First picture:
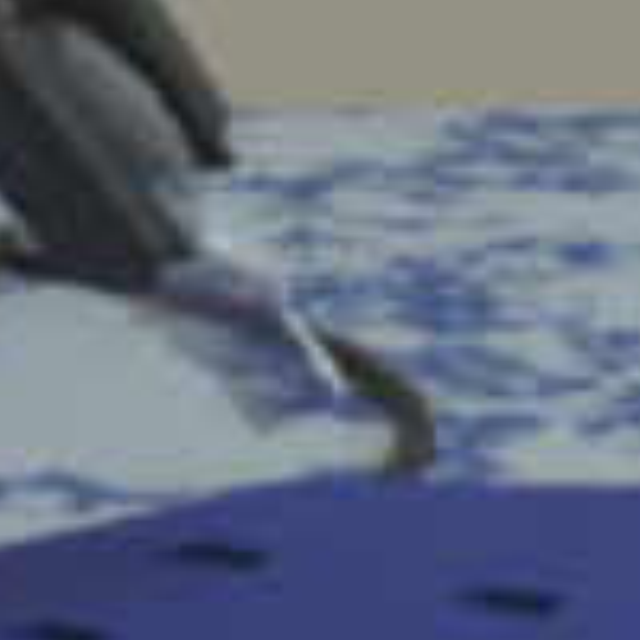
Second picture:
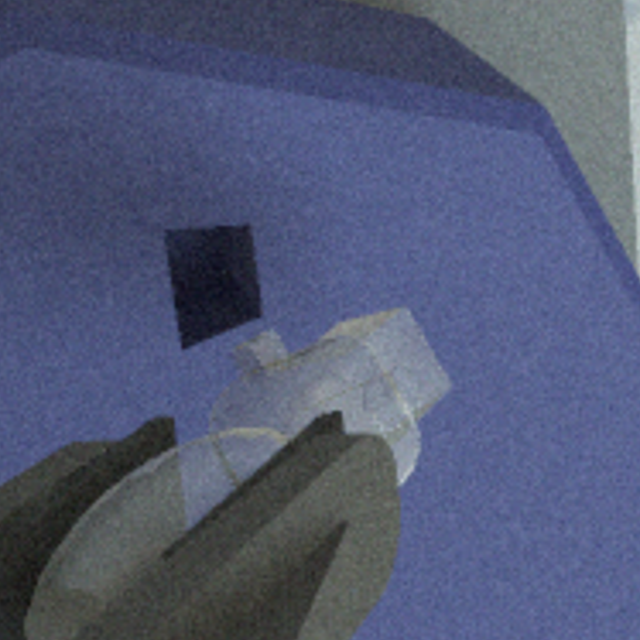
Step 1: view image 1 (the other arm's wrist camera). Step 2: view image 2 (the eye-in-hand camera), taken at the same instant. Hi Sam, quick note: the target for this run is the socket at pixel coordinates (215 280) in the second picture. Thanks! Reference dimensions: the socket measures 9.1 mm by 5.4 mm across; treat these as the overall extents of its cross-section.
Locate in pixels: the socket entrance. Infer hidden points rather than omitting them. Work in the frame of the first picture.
[217, 555]
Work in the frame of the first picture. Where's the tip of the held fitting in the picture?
[303, 403]
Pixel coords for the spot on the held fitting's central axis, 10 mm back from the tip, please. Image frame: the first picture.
[242, 322]
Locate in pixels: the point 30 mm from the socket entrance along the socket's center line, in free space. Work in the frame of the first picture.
[209, 180]
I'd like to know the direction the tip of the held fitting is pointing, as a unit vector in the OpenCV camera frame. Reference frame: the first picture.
[0.45, 0.55, 0.71]
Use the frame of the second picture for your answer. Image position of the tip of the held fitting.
[401, 358]
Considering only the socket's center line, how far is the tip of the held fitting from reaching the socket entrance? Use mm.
11 mm
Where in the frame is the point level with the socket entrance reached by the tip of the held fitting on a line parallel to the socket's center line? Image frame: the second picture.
[343, 294]
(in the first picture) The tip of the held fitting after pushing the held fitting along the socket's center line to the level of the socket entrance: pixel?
[304, 534]
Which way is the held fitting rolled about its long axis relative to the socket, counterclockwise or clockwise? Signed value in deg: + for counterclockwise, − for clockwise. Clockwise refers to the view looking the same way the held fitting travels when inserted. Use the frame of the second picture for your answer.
24
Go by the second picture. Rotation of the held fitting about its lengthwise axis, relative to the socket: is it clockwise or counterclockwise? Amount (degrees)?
24 degrees counterclockwise
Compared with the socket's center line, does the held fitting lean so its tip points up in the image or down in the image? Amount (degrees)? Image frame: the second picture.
14 degrees down
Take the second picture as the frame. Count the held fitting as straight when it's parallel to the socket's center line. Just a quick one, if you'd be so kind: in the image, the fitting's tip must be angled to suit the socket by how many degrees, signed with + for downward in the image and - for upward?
-14°
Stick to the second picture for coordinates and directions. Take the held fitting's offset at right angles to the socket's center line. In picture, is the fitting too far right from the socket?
Yes
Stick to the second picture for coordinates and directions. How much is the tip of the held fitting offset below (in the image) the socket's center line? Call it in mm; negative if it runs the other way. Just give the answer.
4
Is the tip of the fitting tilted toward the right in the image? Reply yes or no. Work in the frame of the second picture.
yes
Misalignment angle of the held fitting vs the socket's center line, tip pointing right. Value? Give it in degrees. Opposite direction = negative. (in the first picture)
28
